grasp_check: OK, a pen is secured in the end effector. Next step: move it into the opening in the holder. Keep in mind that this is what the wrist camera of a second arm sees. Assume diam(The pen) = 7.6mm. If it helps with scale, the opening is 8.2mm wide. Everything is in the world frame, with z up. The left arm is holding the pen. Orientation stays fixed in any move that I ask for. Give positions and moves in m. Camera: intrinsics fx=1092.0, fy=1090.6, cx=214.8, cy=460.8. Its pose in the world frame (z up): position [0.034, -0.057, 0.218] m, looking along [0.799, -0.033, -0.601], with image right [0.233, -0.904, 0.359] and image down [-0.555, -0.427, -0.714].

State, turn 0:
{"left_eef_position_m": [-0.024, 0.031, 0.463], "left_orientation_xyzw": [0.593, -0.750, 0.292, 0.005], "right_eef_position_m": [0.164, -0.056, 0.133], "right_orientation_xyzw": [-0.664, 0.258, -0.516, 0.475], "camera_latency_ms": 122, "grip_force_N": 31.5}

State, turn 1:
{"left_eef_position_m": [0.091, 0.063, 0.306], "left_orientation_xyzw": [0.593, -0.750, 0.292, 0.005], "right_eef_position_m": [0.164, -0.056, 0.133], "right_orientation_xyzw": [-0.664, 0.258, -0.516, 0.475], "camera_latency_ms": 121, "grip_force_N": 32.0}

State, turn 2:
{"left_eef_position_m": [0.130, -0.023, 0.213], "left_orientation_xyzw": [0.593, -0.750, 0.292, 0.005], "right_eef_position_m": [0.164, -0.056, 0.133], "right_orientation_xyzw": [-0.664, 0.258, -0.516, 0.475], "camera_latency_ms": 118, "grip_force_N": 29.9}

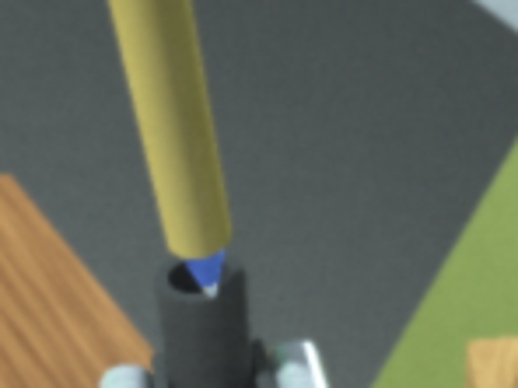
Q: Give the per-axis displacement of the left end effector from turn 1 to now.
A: [0.039, -0.086, -0.093]
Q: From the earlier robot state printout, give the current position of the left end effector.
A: [0.130, -0.023, 0.213]
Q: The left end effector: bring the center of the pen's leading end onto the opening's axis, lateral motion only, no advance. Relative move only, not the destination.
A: [0.004, 0.003, 0.000]
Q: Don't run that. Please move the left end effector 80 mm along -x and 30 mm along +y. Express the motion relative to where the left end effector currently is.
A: [-0.080, 0.030, 0.000]
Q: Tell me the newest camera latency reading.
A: 118 ms
